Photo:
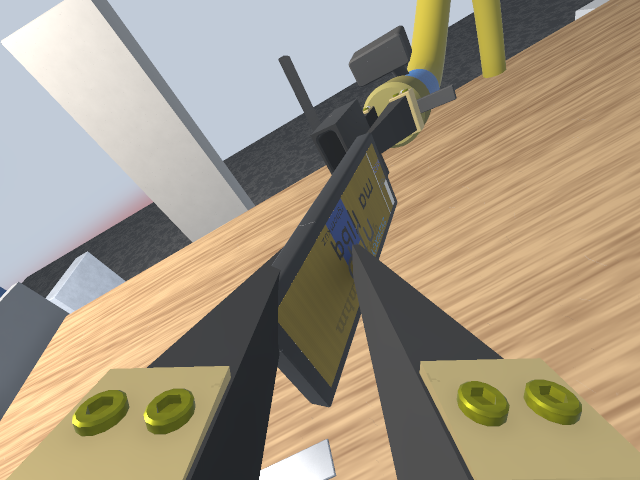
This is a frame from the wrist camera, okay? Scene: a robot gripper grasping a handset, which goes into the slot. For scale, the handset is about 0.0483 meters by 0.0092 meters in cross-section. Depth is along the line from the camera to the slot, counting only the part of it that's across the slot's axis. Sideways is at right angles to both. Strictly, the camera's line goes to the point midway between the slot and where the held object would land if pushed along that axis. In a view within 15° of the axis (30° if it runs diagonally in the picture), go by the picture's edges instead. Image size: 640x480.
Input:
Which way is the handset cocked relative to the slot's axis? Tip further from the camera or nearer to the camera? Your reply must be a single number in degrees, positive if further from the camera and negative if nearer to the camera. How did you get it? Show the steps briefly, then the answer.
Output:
If it were straight, the handset would be seen about 31° from end-on
It's seen about 31° from end-on
Its tail end leans 31 - 31 = 0°
=> 0
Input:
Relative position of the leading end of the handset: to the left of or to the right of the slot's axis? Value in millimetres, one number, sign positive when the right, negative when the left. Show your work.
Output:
Tip at [378, 171], slot at [344, 171]
Gap along the axis ≈ 0.2 mm
Pushed straight in, it lands at [378, 171]
Its miss has a component of 29.8 px to the right
Scale that way ≈ 1.63 px/mm
Offset = 29.8 / 1.63 = 18.3 mm
=> +18.3
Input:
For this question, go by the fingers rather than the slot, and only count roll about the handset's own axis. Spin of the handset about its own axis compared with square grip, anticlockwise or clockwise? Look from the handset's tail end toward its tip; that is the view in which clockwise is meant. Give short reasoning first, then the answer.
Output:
Across its tip, its midline runs from [371, 173] to [384, 169]
Square in the fingers, that would run from [371, 170] to [385, 172]
So it's rolled about 27° anticlockwise
=> anticlockwise
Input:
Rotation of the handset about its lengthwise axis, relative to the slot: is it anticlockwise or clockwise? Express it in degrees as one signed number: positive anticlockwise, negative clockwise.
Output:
-3
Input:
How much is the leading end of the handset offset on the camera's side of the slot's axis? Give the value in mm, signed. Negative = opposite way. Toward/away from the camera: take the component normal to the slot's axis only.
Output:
+11.8
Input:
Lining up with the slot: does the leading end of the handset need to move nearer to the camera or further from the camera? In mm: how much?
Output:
11.8 mm further
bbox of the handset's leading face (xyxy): [357, 132, 397, 205]
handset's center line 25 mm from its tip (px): [367, 194]
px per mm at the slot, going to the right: 1.6
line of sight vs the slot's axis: 34°
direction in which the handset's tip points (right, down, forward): [0.36, -0.64, 0.68]
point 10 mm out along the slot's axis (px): [339, 179]
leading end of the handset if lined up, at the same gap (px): [344, 171]
